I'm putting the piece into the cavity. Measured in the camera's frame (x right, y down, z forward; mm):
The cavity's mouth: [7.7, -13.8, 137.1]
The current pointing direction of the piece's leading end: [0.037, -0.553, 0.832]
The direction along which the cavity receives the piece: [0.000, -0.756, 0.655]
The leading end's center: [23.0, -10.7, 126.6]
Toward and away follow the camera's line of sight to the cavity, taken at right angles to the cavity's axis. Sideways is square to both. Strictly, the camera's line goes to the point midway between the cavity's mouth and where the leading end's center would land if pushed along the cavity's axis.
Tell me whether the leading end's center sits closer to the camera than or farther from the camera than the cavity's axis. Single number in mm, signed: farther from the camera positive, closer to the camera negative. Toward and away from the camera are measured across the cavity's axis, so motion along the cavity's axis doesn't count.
-3.3
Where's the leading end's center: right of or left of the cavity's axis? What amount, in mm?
right, 16.0 mm
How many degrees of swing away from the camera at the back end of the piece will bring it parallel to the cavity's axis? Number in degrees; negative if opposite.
16
